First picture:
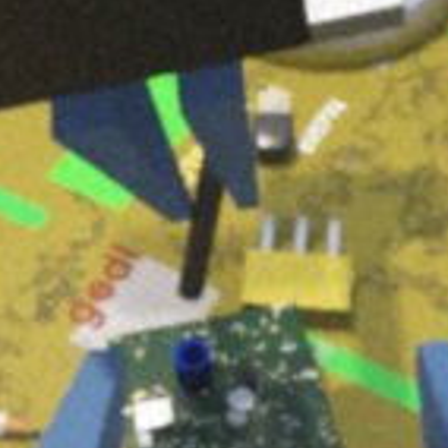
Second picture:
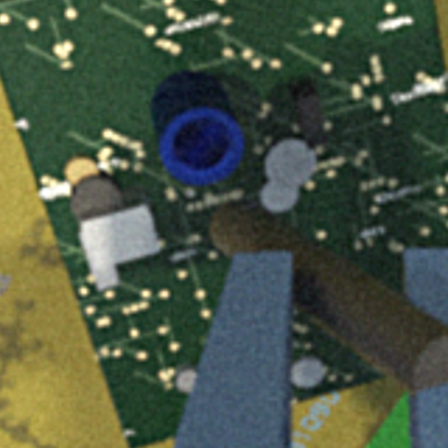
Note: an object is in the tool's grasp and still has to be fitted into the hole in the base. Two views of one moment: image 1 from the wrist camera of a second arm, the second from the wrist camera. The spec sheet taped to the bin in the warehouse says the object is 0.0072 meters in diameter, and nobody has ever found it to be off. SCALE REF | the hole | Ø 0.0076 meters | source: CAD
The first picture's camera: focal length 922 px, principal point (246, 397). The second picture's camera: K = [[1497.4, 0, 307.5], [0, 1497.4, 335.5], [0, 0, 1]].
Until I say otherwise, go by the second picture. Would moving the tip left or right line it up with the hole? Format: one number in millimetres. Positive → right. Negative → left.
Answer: -1.2
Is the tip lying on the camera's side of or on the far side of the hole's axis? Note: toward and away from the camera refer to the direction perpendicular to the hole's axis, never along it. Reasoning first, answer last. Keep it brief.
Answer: The second picture: tip at (237, 226), hole at (202, 147)
The first picture: tip at (190, 292), hole at (192, 353)
Let g be the gap along the axis, d the offset away from the second picture's camera, and s the offset to the right in the second picture
s ≈ 1.2 mm
In the second picture it looks 10.3 mm out along the axis: 0.44 g + 0.9 d - 0.01 s = 10.3
In the first picture it looks 16.6 mm out along the axis: 0.55 g - 0.82 d + 0.15 s = 16.6
Solving: g = 27.1 mm, d = -1.8 mm
Answer: camera's side
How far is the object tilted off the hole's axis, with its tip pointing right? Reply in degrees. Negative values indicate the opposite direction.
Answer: -14
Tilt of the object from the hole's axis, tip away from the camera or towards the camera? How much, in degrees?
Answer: 10° away
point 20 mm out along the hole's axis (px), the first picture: (189, 314)
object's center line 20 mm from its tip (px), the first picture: (201, 233)
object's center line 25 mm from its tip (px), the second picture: (316, 281)
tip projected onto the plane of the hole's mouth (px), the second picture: (206, 132)
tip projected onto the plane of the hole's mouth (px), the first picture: (194, 347)
